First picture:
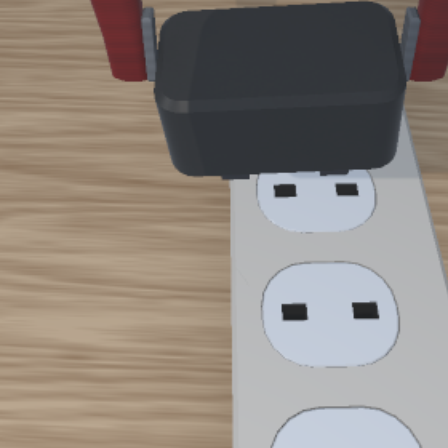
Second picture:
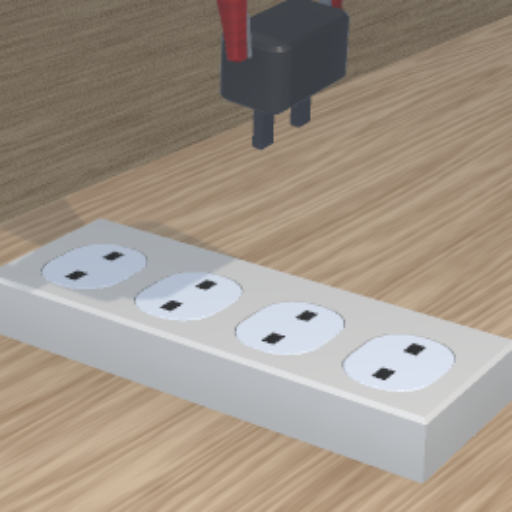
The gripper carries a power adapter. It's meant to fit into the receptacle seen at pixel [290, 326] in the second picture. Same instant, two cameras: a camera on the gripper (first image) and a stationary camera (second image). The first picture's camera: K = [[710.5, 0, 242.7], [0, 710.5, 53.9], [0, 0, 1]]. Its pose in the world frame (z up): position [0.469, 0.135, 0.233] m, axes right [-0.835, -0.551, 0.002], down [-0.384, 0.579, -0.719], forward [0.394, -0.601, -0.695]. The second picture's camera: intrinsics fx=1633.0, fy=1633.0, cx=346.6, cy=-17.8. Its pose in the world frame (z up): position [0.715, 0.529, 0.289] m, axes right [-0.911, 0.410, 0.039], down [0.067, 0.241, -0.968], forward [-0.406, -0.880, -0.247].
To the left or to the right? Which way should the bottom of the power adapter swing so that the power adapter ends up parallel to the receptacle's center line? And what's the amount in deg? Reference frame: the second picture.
right, 1°
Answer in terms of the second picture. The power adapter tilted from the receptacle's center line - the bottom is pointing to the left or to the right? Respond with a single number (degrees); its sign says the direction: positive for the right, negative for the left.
-1
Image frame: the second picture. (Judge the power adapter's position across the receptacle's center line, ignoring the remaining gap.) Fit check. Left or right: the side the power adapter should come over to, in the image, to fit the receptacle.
Right
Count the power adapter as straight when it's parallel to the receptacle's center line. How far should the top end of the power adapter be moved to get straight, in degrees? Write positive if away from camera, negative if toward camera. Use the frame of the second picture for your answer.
+6°
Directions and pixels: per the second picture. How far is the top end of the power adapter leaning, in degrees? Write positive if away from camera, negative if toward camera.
-6°
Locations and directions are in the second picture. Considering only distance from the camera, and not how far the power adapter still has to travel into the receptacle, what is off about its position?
It is too close to the camera
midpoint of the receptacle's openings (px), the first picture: (330, 311)
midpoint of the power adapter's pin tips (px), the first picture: (284, 170)
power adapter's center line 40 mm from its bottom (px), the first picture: (277, 53)
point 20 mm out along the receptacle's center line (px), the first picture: (336, 279)
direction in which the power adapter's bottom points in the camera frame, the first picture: [0.08, 0.66, 0.74]
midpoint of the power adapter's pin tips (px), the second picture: (281, 135)
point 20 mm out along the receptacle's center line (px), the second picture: (292, 275)
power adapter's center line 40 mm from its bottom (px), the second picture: (287, 25)
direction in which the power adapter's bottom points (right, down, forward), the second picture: [-0.06, 0.94, 0.35]
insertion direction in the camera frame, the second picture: [-0.04, 0.97, 0.25]
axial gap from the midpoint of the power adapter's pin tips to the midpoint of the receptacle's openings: 79 mm
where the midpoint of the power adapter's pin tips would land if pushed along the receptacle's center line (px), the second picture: (274, 349)
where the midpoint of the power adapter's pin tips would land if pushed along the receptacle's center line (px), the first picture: (273, 328)
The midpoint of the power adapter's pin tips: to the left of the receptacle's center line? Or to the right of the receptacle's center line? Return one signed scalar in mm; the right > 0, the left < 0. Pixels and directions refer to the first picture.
-16
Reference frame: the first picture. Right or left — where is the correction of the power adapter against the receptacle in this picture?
Right
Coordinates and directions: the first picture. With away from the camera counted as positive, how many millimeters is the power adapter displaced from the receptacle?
-9 mm
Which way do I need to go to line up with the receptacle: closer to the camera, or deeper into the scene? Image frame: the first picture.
Deeper into the scene.
